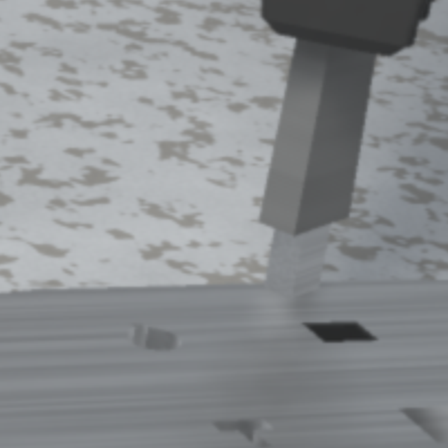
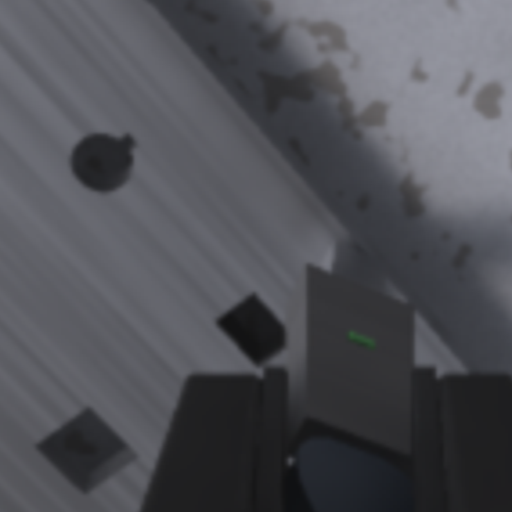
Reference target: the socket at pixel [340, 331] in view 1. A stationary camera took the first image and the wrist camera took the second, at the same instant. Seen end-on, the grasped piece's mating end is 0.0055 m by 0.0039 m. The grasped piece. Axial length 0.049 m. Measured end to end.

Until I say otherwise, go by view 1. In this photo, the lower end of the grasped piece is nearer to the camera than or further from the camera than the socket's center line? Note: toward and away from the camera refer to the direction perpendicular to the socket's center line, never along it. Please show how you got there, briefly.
View 1: tip at (291, 287), socket at (340, 331)
View 2: tip at (350, 266), socket at (255, 330)
Let g be the gap along the axis, d the offset away from view 1's camera, and s the offset to the right in view 1
s ≈ -6.2 mm
In view 1 it looks 3.8 mm out along the axis: 0.93 g + 0.37 d = 3.8
In view 2 it looks 8.6 mm across the axis (right is positive): 0.98 d + 0.2 s = 8.6
Solving: g = 0.1 mm, d = 10.0 mm
Final answer: further
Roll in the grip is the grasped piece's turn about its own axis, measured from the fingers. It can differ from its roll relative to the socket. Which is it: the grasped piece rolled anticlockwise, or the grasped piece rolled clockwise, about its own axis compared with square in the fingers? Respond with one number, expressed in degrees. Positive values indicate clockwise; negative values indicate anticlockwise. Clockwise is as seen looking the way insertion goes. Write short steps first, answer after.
Across its tip, its midline runs from (277, 282) to (305, 293)
Square in the fingers, that would run from (274, 284) to (308, 291)
So it's rolled about 24° clockwise
Final answer: 24
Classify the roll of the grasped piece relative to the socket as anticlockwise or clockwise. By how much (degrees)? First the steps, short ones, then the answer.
Across its tip, its midline runs from (277, 282) to (305, 293)
Matched to the socket, that would run from (283, 281) to (299, 294)
So it's rolled about 27° anticlockwise
Final answer: anticlockwise, 27°
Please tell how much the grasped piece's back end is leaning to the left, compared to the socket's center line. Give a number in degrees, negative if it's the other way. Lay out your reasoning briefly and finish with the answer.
Tip at (291, 287)
20 mm back along its center line: (322, 122)
If it were straight, that would be at (322, 122)
The difference has a component of 0.0 px to the right
At about 9.18 px/mm, that's 0.0 / 9.18 = 0.0 mm
Its back end leans asin(0.0 / 20) = 0° that way
Final answer: 0
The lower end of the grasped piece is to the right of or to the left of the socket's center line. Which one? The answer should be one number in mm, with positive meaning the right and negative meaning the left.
-6.2
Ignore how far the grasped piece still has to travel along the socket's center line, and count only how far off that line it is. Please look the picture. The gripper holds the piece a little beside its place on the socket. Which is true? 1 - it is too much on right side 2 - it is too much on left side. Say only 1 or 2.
2
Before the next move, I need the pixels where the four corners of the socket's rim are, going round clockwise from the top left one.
(305, 324), (354, 322), (375, 339), (325, 341)
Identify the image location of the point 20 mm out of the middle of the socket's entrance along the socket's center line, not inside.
(373, 160)
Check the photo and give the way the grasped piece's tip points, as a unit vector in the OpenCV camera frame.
[-0.11, 0.93, 0.35]
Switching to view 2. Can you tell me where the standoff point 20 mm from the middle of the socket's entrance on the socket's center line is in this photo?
(246, 433)
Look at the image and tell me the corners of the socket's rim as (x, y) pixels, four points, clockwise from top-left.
(217, 321), (253, 295), (293, 339), (258, 365)
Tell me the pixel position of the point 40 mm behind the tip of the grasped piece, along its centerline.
(350, 486)
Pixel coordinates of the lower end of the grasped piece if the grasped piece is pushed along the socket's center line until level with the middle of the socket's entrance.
(350, 265)
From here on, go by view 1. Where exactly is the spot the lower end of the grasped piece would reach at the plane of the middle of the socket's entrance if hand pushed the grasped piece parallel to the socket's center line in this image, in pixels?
(291, 289)
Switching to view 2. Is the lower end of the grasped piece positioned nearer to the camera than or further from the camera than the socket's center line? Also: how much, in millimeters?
nearer, 7.6 mm
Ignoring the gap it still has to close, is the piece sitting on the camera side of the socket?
Yes
